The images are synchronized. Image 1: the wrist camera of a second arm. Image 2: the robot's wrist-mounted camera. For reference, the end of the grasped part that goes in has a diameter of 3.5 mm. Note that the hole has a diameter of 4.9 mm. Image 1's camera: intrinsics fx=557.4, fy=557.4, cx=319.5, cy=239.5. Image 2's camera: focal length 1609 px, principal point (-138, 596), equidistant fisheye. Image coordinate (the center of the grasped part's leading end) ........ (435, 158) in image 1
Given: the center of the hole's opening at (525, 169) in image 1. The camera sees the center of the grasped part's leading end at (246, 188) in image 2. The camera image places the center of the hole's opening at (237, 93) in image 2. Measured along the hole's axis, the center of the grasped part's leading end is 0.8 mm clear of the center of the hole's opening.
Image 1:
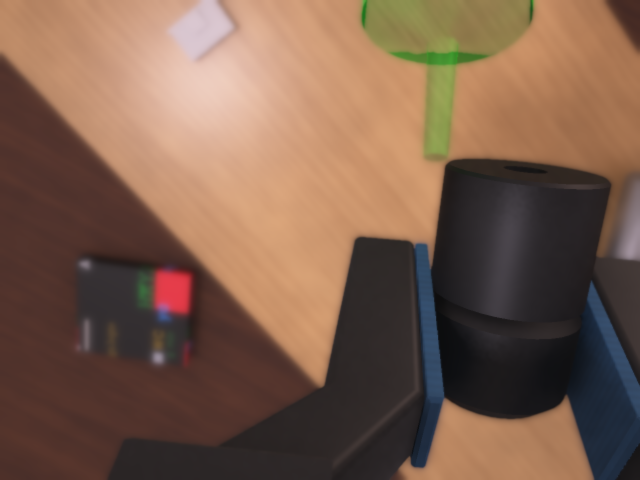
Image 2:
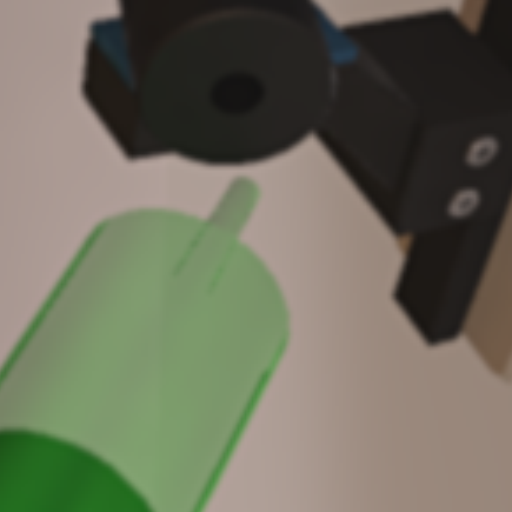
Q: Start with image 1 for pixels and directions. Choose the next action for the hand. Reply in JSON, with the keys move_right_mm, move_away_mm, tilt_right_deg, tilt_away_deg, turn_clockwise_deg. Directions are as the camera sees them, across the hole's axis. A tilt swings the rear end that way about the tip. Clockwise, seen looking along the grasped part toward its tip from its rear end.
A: {"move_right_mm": 10.0, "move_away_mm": 4.7, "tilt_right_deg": 5, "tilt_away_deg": -28, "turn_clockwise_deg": 0}
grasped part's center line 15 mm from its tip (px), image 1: (443, 37)
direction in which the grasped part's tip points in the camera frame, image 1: [-0.10, 0.97, -0.20]
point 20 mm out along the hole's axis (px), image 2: (273, 249)
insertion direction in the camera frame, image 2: [0.01, -0.83, 0.55]
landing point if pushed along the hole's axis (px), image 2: (244, 183)
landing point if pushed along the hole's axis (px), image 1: (434, 165)
